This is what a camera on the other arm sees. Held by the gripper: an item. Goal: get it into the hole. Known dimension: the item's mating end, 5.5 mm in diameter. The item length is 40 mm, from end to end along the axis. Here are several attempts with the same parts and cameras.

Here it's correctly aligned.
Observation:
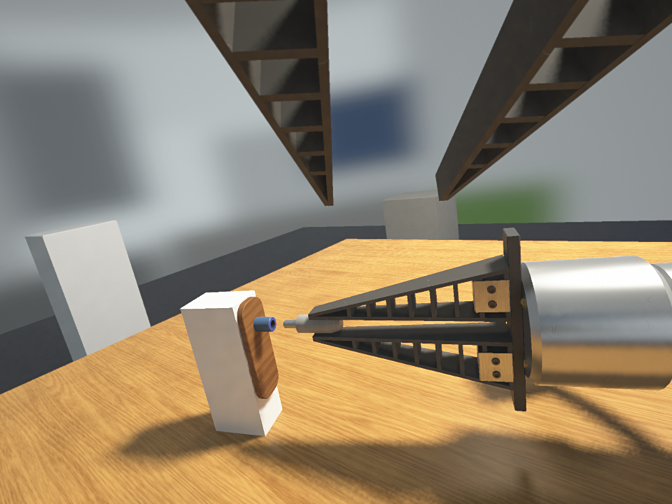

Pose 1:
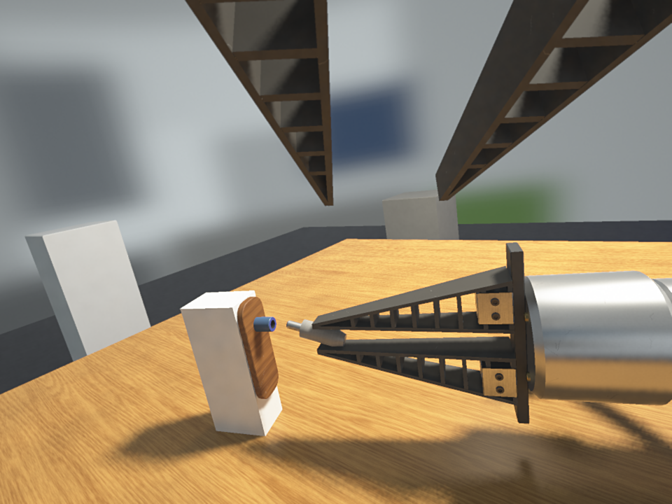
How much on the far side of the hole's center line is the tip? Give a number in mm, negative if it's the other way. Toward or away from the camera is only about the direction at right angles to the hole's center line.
0.0
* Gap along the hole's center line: 11.0 mm

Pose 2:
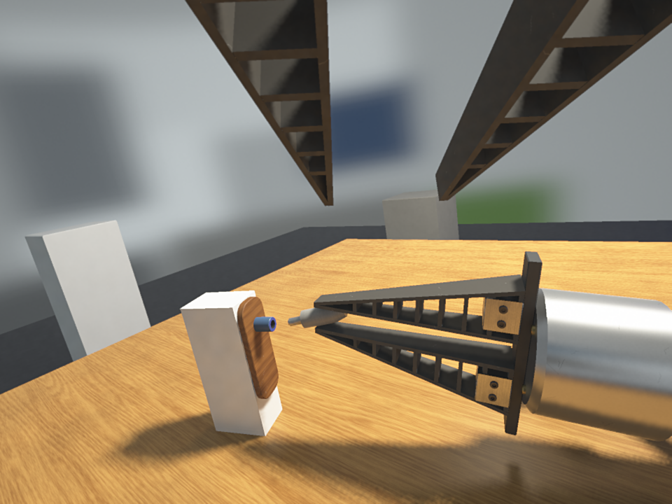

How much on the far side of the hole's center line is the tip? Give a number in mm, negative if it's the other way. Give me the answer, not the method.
0.7
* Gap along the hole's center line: 12.0 mm

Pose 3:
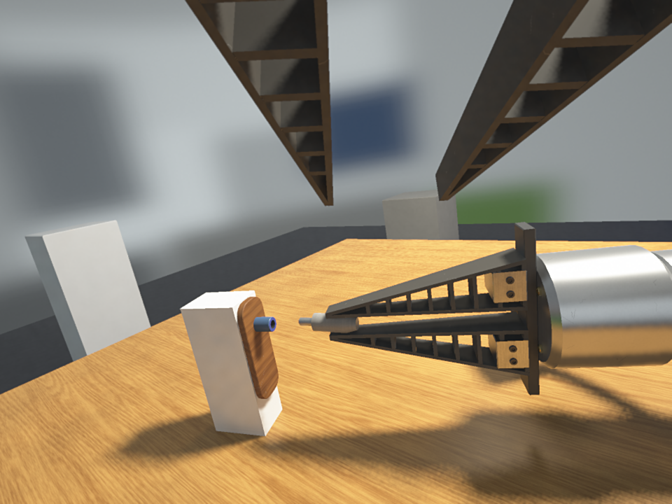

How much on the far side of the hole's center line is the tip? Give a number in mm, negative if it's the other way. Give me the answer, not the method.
3.4
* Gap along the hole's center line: 18.5 mm

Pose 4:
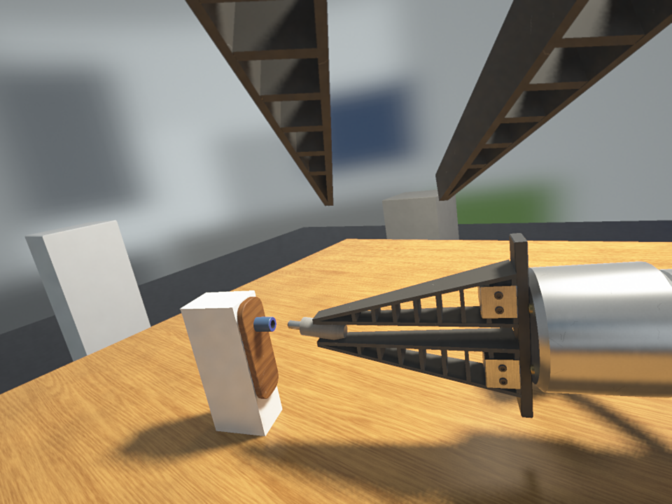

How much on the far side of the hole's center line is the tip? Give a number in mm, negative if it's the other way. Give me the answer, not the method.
0.1
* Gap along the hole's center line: 12.0 mm

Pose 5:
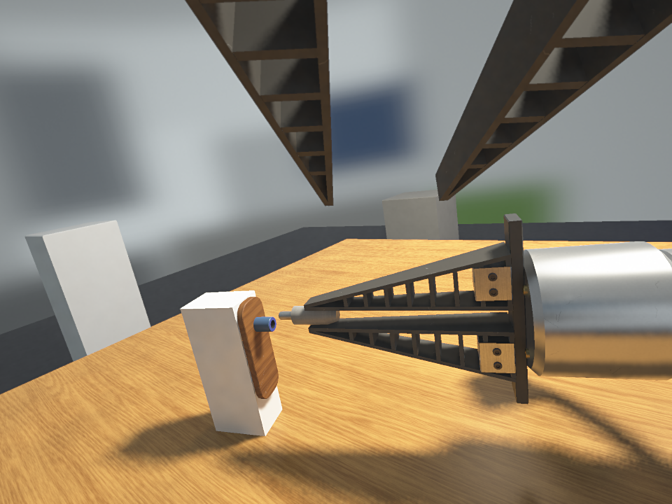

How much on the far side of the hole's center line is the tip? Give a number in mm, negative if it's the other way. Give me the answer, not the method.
-7.6
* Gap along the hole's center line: 9.4 mm

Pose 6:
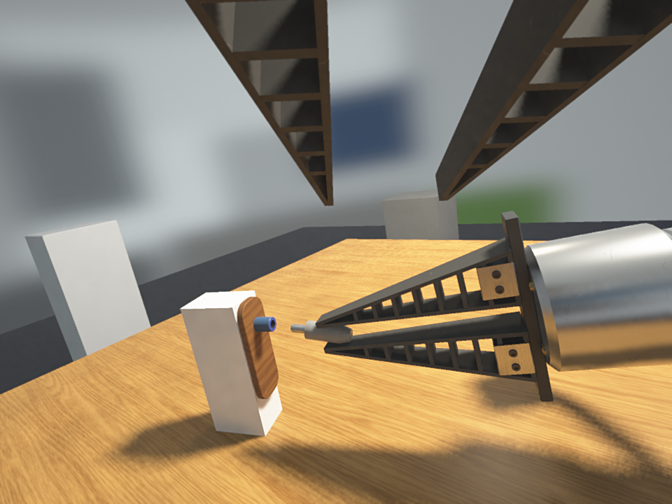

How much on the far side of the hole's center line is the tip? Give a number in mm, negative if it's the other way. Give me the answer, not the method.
-2.4
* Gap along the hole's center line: 15.5 mm

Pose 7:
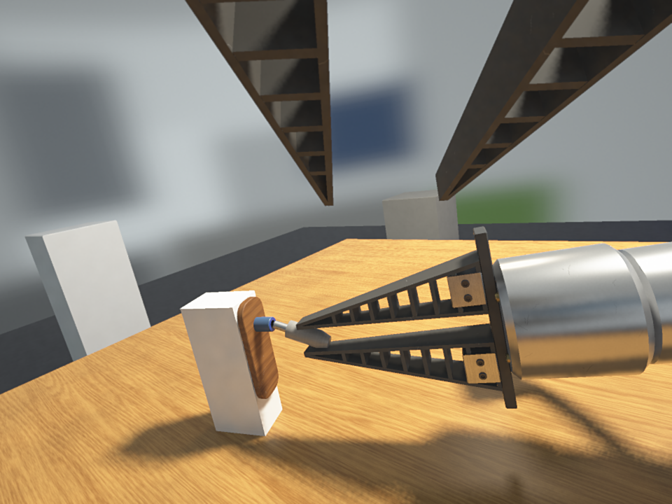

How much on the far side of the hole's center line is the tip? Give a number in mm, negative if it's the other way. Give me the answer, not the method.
0.2
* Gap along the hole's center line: 0.8 mm
